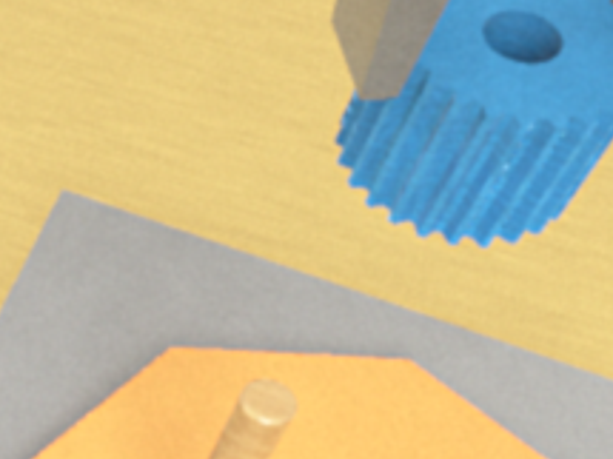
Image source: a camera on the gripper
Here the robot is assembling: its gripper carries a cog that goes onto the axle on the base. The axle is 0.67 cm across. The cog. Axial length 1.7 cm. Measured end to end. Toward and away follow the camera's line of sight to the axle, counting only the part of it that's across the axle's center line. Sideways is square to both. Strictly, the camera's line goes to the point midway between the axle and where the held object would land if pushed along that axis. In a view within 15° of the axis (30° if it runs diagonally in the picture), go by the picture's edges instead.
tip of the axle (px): [270, 399]
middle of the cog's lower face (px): [451, 159]
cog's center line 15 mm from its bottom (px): [513, 51]
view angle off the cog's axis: 47 deg
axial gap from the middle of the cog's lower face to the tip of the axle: 35.9 mm
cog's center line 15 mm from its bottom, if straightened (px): [513, 51]
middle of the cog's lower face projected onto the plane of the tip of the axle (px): [337, 356]
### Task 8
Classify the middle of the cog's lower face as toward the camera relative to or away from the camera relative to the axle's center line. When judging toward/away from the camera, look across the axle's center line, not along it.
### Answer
away
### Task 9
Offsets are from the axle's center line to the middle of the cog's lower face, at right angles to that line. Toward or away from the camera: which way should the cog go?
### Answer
Toward the camera
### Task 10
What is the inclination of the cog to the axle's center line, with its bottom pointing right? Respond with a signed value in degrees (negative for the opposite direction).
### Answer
0
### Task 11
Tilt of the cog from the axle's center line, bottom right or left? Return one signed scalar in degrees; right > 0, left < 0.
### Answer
0
